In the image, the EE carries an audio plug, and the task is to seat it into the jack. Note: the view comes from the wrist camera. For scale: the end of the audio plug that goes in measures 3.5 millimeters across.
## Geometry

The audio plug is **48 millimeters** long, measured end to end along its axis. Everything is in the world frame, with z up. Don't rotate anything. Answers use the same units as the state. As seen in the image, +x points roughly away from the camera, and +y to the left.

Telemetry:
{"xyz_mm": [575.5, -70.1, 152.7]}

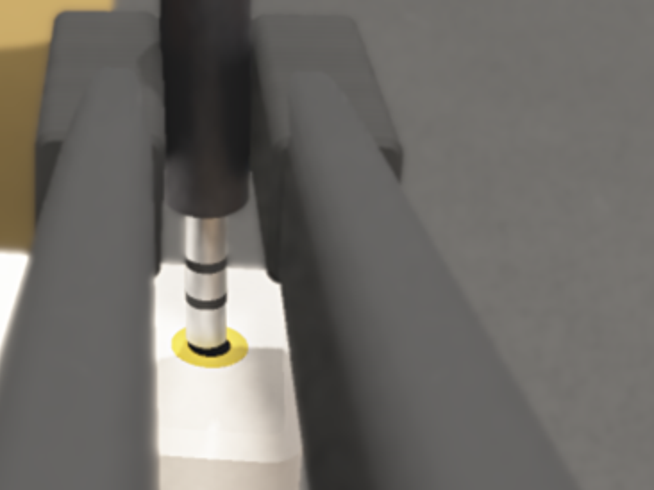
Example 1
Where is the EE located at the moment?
[575.5, -70.1, 152.7]
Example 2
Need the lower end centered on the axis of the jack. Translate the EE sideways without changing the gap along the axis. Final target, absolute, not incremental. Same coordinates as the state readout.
[575.1, -70.4, 152.7]
